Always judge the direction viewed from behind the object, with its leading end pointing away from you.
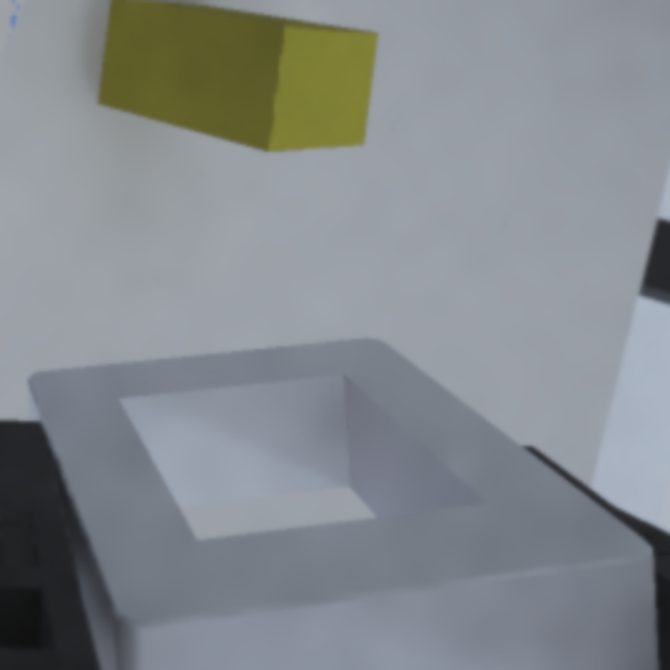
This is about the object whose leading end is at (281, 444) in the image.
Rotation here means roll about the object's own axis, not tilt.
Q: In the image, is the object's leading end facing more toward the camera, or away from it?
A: Toward
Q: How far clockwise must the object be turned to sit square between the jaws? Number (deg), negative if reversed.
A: -6
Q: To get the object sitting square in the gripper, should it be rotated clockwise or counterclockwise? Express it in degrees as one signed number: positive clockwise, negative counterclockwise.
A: -6
